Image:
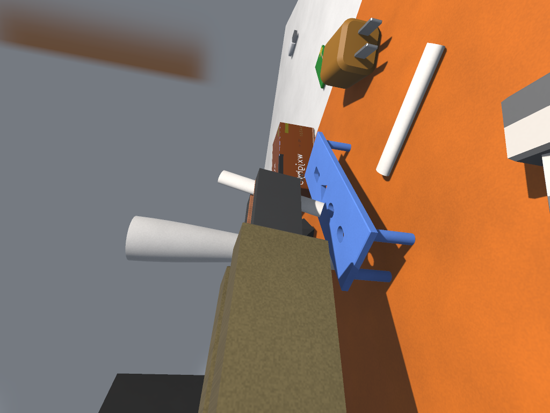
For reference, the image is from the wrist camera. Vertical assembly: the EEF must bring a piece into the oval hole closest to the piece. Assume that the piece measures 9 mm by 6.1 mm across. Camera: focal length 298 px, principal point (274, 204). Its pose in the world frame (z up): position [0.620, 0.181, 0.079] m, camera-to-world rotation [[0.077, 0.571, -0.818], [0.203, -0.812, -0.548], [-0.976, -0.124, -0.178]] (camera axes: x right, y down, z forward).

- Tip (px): (322, 210)
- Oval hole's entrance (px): (330, 210)
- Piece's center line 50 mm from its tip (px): (232, 180)
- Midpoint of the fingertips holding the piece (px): (272, 190)
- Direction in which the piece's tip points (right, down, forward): [0.94, 0.32, -0.14]

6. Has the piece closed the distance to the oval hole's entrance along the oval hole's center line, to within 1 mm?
No
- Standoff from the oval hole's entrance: 0.50 cm
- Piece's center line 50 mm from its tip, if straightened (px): (224, 197)
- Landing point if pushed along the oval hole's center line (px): (331, 211)
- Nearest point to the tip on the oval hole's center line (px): (321, 209)

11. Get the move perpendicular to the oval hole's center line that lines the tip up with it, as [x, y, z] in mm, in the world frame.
[-0.9, 0.0, 0.0]

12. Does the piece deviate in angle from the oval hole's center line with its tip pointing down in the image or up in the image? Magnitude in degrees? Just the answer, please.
Down, 11.3°

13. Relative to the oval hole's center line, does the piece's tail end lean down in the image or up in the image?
Up

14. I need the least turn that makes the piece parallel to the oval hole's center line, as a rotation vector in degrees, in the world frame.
[-1, 22, 0]

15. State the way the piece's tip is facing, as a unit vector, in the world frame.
[0.37, 0.01, -0.93]

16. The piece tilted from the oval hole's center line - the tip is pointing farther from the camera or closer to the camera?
Closer

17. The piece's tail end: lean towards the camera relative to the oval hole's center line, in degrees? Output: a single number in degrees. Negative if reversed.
-18.7

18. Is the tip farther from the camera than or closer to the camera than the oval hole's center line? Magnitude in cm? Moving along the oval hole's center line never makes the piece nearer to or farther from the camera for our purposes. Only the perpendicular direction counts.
Closer, 0.08 cm

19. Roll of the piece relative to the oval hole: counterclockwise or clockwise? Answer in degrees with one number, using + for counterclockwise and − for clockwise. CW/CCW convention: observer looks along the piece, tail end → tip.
-13.9
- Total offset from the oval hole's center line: 0.09 cm
